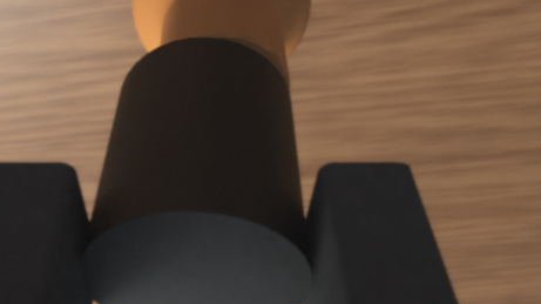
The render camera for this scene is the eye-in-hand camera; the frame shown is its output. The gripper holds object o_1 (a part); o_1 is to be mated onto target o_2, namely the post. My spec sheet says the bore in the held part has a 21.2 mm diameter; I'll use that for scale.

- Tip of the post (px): (222, 93)
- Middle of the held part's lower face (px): (204, 111)
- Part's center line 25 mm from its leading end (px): (196, 261)
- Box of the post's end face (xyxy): [155, 34, 290, 141]
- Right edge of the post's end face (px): (290, 92)
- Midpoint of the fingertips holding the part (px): (197, 216)
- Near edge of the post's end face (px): (223, 34)
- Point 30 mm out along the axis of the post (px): (225, 270)
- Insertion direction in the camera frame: [0.02, -0.75, 0.66]
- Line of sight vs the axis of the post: 38.9°
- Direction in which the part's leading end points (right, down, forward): [0.05, -0.74, 0.67]
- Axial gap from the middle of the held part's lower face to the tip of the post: 4.5 mm
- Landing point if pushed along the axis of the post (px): (205, 90)

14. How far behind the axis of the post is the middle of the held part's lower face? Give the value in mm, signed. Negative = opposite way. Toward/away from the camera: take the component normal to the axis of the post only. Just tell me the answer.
-0.5

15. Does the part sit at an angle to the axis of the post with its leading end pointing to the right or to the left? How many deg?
Right, 1.5°

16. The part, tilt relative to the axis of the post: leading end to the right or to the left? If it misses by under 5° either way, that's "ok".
ok
